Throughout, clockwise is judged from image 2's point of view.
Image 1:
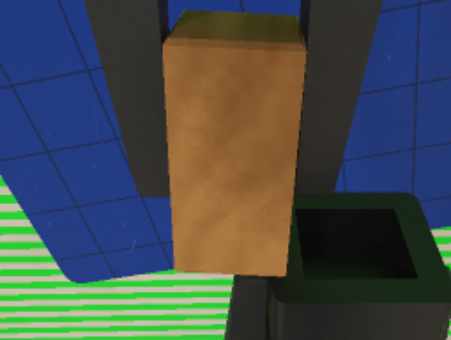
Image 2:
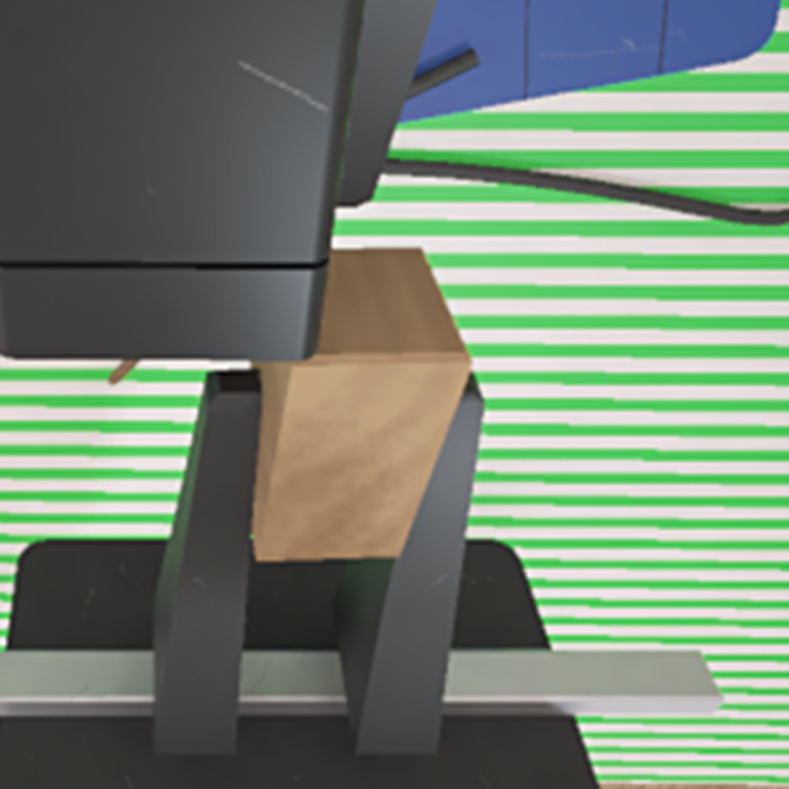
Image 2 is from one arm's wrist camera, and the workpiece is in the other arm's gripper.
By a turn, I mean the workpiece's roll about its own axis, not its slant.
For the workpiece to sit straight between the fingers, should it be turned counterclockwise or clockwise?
Clockwise

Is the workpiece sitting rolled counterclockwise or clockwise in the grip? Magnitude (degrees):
Counterclockwise, 3°

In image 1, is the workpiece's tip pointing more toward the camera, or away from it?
Away
